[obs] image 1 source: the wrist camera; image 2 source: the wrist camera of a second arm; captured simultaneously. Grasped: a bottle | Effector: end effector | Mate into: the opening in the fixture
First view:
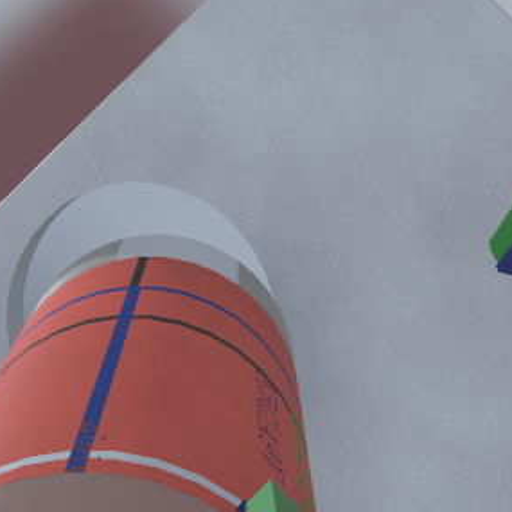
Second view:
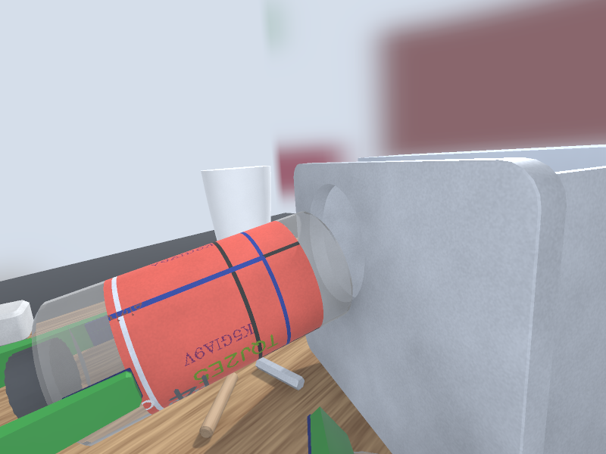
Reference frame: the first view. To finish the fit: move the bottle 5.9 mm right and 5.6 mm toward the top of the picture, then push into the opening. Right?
No. That move goes the wrong way. Swing the bottle's back end 11° left and 4° toward the top of the picture, pivoting on its leading end. Shift the bottle 5.9 mm left and 5.6 mm toward the top of the picture. Then push it straight in.
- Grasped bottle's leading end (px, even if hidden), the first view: [158, 366]
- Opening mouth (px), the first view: [138, 324]
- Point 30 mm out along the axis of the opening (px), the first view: [85, 379]
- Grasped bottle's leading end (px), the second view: [321, 262]
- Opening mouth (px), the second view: [332, 243]
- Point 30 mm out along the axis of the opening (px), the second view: [271, 253]
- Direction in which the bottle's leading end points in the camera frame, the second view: [0.87, -0.33, 0.38]
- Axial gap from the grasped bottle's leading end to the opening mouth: 6.4 mm
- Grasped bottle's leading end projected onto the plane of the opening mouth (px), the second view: [334, 259]
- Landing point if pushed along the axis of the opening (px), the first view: [167, 355]
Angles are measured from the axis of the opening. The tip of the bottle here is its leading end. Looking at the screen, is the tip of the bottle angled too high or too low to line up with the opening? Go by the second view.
Too high
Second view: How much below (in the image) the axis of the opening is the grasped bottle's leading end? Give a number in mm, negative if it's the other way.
7.9
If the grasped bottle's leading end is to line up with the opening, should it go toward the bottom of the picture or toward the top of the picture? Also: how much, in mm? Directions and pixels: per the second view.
Up, 7.9 mm
